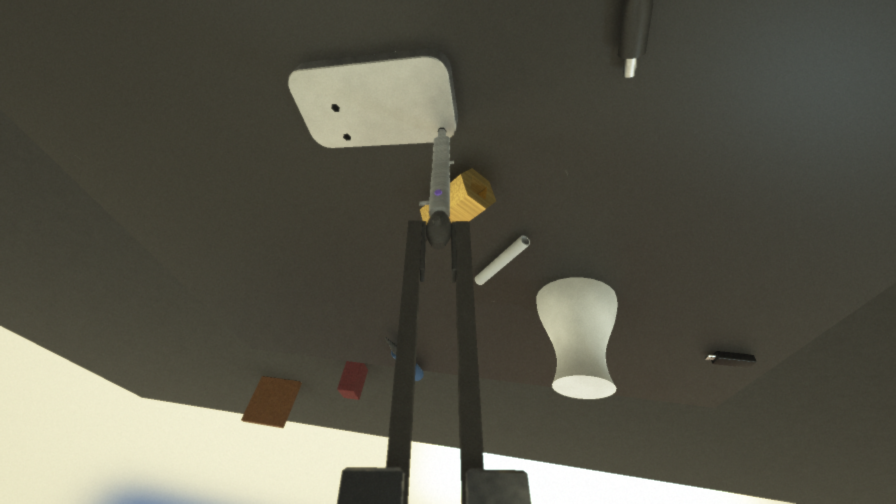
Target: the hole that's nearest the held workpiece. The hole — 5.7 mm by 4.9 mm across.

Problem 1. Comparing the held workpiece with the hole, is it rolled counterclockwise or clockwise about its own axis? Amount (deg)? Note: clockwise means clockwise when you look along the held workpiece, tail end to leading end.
Can't tell exactly from this view: probably between 9 degrees clockwise and 24 degrees counterclockwise. A closer look or another angle would help.
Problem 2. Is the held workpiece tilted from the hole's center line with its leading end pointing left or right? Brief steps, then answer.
Leading end at (442, 132)
50 mm back along its center line: (440, 188)
If it were straight, that would be at (426, 187)
The difference has a component of 13.7 px right
At about 2.02 px/mm, that's 13.7 / 2.02 = 6.8 mm
Its tail end leans asin(6.8 / 50) = 8° that way, so its leading end points left
So: left
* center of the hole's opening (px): (442, 131)
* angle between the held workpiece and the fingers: 1 degree
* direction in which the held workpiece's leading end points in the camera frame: [0.02, -0.76, 0.65]
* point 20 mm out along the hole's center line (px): (436, 151)
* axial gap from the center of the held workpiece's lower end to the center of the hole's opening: 0.4 mm
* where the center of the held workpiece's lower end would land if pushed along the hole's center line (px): (442, 131)
